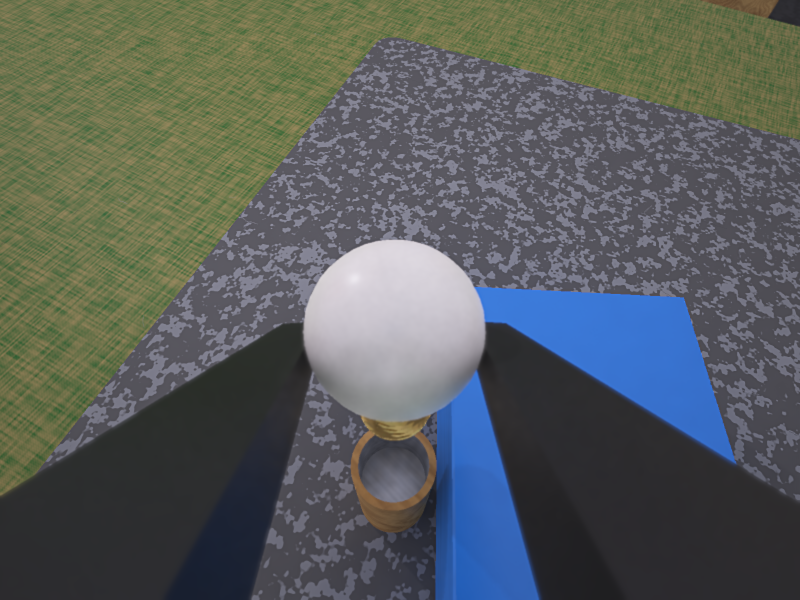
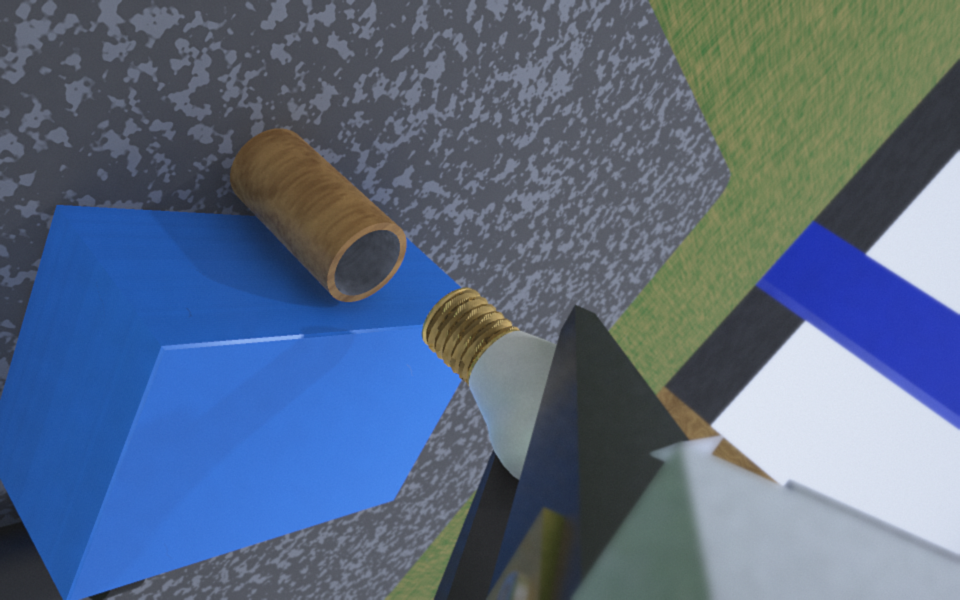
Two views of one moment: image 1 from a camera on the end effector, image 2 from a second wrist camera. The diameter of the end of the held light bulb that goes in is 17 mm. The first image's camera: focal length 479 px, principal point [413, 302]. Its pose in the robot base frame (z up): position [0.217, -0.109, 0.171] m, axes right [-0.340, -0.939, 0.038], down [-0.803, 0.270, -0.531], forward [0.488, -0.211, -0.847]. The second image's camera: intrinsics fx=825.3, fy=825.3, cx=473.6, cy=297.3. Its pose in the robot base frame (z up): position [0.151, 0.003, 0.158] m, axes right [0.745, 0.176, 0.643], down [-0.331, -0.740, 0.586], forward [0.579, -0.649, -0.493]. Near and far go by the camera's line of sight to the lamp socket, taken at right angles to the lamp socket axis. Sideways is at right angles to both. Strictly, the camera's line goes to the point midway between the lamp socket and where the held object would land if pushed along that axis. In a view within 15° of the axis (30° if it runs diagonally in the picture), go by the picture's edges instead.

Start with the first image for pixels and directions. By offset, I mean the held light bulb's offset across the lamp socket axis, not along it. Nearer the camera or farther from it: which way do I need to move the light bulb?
Nearer the camera.

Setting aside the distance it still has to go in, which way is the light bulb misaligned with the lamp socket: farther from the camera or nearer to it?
Farther

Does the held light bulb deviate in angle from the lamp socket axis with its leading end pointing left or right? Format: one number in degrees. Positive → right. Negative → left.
0

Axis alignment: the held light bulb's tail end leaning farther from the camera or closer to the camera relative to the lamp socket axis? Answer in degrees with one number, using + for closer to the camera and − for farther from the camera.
0

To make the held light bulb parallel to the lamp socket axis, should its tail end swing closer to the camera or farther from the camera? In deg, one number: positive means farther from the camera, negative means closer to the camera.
0

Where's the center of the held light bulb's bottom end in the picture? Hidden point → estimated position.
[395, 405]

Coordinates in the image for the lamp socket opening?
[393, 464]

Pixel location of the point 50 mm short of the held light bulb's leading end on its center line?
[395, 280]

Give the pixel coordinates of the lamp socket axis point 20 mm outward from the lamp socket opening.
[394, 442]

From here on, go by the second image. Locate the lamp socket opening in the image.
[368, 263]

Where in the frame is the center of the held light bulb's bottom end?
[448, 315]

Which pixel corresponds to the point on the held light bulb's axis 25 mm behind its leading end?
[524, 385]

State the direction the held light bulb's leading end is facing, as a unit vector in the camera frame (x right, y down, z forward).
[-0.65, -0.58, 0.49]

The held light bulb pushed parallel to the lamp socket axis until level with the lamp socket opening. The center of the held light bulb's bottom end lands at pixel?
[392, 262]

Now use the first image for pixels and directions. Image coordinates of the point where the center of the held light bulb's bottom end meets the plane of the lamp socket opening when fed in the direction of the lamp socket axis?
[394, 433]
